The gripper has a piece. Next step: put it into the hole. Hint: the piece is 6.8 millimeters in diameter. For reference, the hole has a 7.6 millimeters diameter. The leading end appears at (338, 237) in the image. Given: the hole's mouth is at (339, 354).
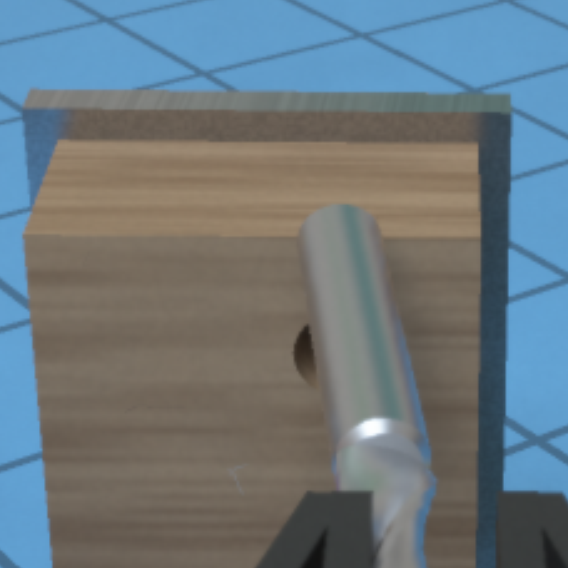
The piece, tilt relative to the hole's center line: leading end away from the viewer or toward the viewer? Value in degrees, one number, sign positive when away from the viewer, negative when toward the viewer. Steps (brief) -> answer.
Leading end at (338, 237)
30 mm back along its center line: (379, 449)
If it were straight, that would be at (321, 423)
The difference has a component of 23.5 px away from the viewer
At about 12.67 px/mm, that's 23.5 / 12.67 = 1.9 mm
Its back end leans asin(1.9 / 30) = 4° that way, so its leading end points toward the viewer
Answer: -4
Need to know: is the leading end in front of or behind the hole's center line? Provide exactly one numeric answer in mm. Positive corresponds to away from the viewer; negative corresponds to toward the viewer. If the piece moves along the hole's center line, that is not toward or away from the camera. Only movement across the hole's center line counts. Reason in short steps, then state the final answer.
Leading end at (338, 237), hole at (339, 354)
Gap along the axis ≈ 1.4 mm
Pushed straight in, it lands at (339, 230)
Its miss has a component of 123.8 px toward the viewer
Scale that way ≈ 11.05 px/mm
Offset = 123.8 / 11.05 = 11.2 mm
Answer: -11.2
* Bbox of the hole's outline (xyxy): [293, 313, 384, 394]
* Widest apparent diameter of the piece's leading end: 68 px
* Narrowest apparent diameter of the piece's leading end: 59 px
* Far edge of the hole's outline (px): (335, 394)
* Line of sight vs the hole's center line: 28°
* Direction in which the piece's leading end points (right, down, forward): [-0.15, -0.54, 0.82]
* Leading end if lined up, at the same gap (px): (338, 362)
